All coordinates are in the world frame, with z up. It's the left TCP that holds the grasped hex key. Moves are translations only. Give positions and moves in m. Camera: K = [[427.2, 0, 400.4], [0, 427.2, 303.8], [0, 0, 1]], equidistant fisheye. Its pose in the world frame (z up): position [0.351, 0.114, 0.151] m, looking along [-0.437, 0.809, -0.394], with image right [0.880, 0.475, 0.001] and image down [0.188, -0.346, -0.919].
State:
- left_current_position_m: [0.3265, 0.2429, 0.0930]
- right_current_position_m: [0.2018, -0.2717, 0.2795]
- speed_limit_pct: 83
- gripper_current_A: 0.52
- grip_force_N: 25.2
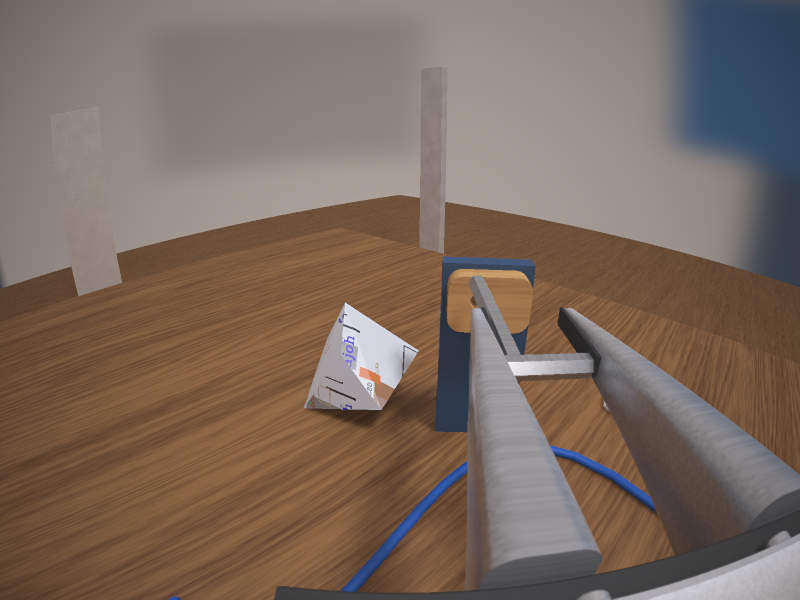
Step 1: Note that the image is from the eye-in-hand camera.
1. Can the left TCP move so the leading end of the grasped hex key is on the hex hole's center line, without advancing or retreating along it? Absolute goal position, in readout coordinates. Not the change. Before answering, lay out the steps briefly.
Now at [0.3265, 0.2429, 0.0930]
Move by [0.0020, 0.0009, -0.0108]
x: 0.3265 + 0.0020 = 0.3285
y: 0.2429 + 0.0009 = 0.2438
z: 0.0930 - 0.0108 = 0.0822
So: [0.3285, 0.2438, 0.0822]
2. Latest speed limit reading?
83%
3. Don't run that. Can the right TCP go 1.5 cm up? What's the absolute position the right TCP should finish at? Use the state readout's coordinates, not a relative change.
[0.2018, -0.2717, 0.2945]
